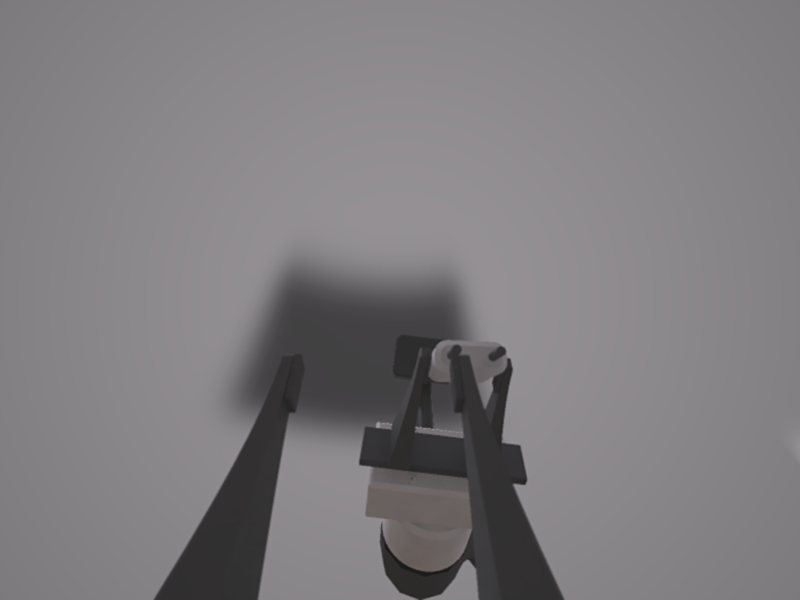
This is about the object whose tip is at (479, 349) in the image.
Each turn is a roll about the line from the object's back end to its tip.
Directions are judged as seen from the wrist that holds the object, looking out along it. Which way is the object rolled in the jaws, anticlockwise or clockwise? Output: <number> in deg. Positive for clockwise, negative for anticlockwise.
+5
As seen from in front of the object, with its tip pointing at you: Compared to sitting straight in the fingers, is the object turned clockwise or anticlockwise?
anticlockwise
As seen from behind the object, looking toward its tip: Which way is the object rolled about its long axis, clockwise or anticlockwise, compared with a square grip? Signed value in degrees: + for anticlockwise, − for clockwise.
-5
